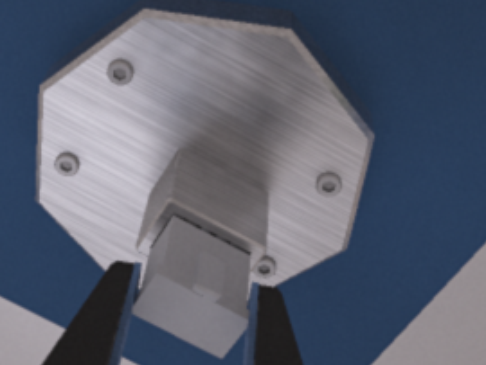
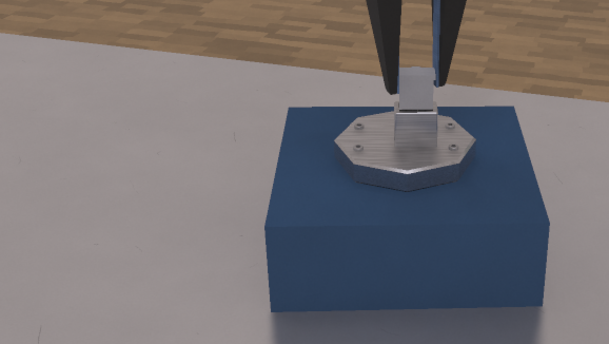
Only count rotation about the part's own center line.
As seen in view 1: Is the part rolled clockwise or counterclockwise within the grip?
Clockwise
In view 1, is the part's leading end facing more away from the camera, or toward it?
Away
